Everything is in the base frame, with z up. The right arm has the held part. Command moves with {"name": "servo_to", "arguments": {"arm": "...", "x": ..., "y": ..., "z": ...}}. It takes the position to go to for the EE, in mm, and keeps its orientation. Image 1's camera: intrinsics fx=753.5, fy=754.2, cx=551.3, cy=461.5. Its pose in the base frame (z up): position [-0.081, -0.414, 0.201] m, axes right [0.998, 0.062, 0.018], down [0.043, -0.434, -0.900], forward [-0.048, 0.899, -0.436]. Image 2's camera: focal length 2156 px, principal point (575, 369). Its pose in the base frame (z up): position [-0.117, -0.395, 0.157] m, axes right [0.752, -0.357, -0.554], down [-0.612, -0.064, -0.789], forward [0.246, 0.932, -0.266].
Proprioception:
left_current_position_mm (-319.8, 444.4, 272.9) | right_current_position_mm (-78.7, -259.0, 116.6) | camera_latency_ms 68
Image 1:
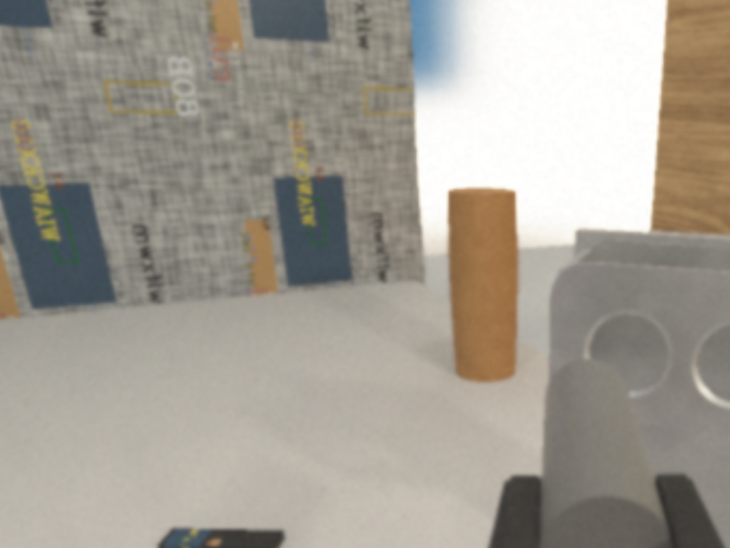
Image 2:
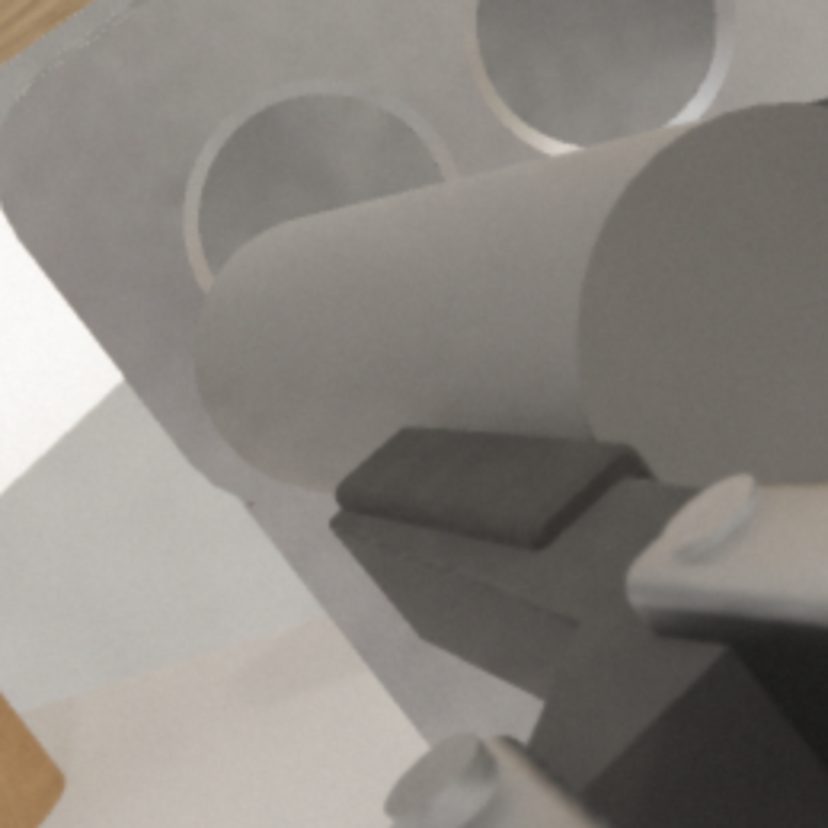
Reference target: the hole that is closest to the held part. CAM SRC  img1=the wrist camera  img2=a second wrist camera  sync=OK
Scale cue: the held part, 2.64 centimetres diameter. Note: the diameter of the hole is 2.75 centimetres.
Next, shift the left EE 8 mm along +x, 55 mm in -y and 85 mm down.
{"name": "servo_to", "arguments": {"arm": "left", "x": -311.8, "y": 389.4, "z": 187.9}}
